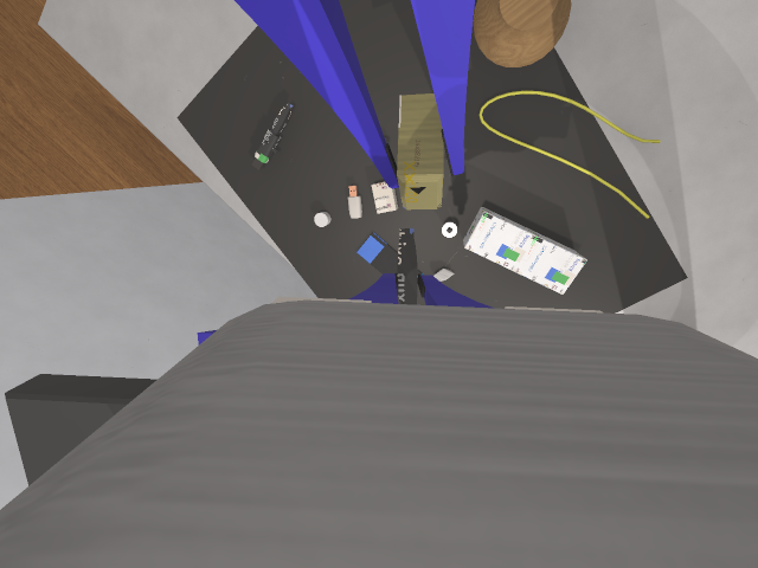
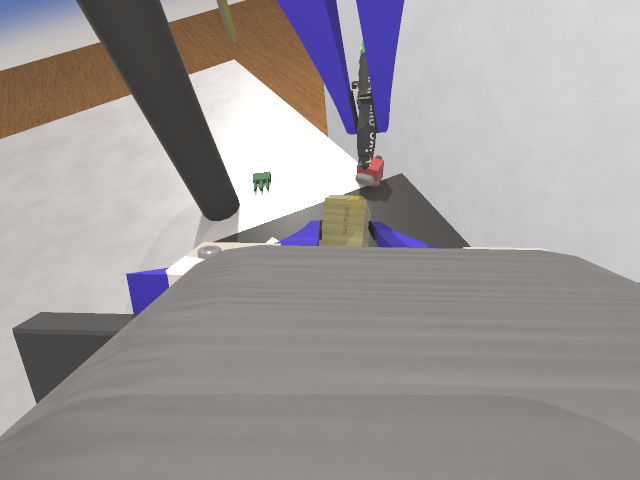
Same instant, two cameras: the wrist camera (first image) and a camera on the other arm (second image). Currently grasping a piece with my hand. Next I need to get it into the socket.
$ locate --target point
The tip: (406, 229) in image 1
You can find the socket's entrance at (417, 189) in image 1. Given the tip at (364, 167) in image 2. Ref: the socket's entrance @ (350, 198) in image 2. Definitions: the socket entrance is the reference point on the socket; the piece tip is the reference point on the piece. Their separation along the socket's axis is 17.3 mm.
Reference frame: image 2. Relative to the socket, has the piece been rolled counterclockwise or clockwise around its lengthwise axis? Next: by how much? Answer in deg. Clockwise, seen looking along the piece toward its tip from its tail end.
Hard to tell from this view: somewhere between 33° clockwise and 5° counterclockwise. I'd look again from closer, or from another side.
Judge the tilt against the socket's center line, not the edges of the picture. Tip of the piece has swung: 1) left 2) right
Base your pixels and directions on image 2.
2
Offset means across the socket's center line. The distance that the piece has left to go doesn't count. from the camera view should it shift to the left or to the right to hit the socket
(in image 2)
to the left
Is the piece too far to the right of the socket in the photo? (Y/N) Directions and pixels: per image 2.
Y
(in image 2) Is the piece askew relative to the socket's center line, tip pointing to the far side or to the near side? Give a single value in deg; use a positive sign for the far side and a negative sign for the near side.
-6
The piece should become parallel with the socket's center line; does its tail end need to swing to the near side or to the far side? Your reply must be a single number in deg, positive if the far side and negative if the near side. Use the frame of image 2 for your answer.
-6
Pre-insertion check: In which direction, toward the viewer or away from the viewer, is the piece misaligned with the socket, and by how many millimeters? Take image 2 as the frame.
Away from the viewer, 3 mm
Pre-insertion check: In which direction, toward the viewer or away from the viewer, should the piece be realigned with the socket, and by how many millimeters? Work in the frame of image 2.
Toward the viewer, 3 mm
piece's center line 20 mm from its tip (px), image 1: (407, 274)
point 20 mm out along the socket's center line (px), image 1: (416, 232)
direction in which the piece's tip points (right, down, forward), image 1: [-0.01, -0.99, 0.13]
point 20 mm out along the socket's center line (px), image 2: (354, 159)
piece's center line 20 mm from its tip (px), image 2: (366, 131)
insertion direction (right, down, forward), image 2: [-0.11, 0.99, -0.09]
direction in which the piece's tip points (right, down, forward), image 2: [-0.09, 0.98, -0.19]
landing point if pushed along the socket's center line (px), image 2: (361, 201)
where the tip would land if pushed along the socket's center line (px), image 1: (407, 193)
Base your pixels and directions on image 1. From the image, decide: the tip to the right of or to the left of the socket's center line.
left
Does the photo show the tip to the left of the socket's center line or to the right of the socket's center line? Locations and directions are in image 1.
left
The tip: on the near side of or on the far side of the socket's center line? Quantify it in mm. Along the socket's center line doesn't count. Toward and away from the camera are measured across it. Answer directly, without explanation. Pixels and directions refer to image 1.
far side, 4 mm
